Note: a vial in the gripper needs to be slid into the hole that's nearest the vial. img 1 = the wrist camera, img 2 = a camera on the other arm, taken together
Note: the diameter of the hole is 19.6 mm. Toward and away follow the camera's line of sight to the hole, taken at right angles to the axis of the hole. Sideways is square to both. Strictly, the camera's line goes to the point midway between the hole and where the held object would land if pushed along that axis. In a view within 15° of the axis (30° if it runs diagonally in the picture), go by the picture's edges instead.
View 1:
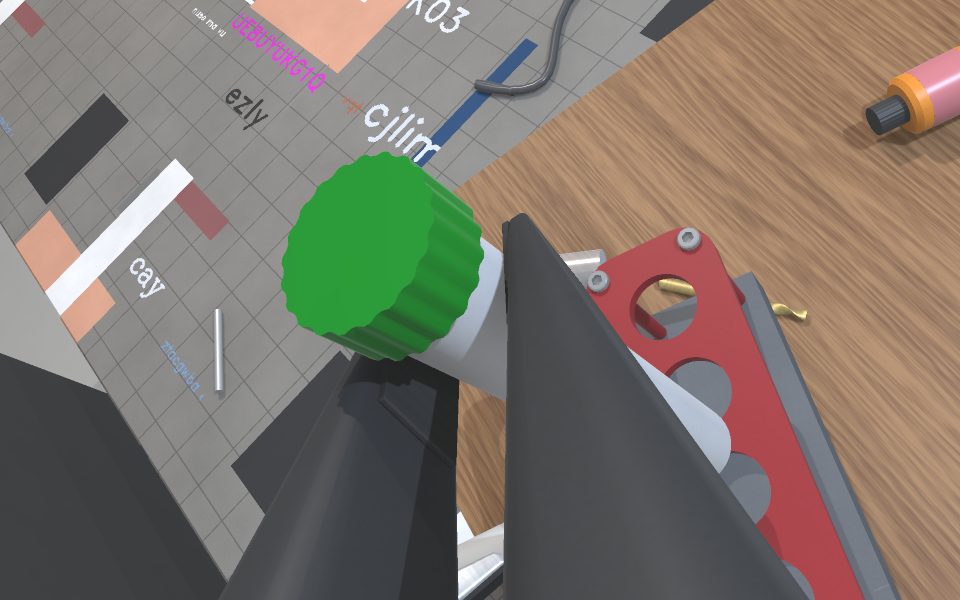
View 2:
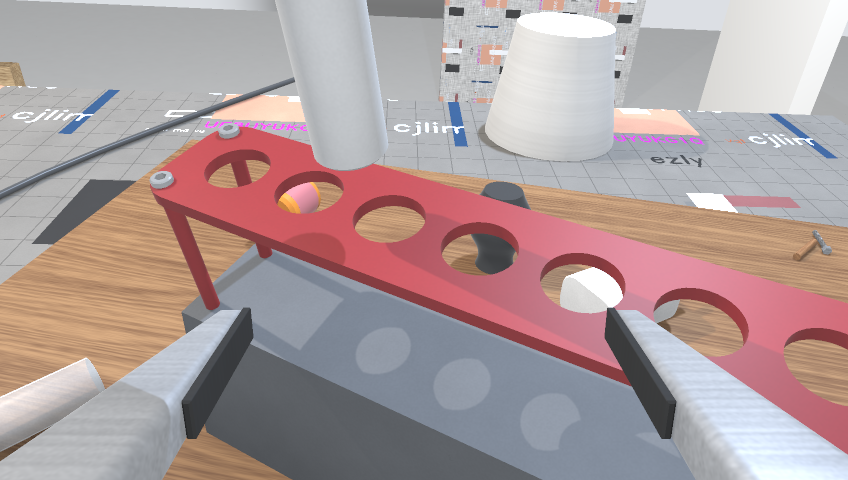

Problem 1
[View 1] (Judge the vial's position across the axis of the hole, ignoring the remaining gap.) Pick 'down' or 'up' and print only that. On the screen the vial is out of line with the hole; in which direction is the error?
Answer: up
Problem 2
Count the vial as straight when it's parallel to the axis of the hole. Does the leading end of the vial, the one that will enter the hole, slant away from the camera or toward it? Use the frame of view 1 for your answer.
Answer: toward
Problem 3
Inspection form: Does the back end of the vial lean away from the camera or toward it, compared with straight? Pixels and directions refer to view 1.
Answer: The back end leans 2° away from the camera.
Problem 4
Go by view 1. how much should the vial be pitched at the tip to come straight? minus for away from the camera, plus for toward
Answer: -2°
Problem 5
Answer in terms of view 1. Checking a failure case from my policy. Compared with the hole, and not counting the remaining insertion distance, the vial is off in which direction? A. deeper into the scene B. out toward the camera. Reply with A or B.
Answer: A
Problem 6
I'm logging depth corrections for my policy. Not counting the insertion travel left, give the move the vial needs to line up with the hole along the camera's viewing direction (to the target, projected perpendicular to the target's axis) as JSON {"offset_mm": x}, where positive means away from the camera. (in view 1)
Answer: {"offset_mm": -6.7}
